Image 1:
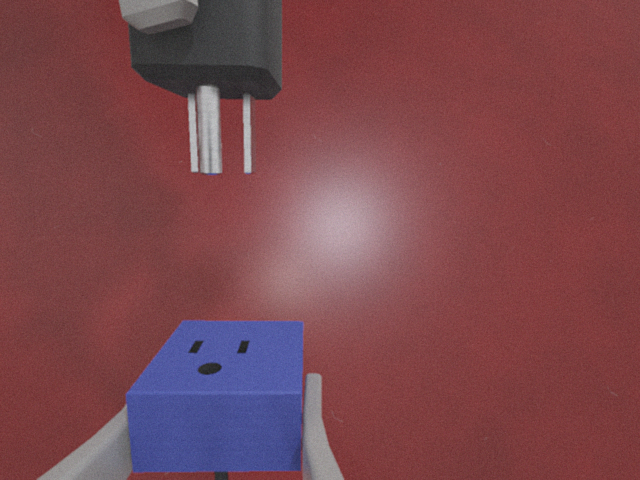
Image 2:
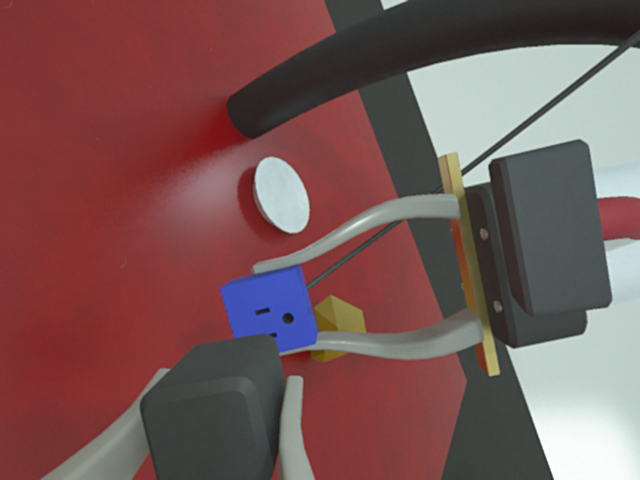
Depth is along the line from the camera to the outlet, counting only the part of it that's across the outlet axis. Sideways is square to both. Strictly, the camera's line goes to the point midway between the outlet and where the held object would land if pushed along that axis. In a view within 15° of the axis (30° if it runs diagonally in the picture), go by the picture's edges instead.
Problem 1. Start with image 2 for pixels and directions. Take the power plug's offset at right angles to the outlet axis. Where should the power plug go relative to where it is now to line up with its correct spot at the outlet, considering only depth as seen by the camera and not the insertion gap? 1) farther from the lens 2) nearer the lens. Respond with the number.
1
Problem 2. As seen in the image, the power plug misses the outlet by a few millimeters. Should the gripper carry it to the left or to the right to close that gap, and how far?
To the right, 1.6 mm
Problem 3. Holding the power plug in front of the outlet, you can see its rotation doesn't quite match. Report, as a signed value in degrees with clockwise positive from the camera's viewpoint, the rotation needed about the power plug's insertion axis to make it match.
-4 degrees
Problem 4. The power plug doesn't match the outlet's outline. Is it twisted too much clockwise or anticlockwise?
clockwise
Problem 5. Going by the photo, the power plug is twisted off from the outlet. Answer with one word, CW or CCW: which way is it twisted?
CW
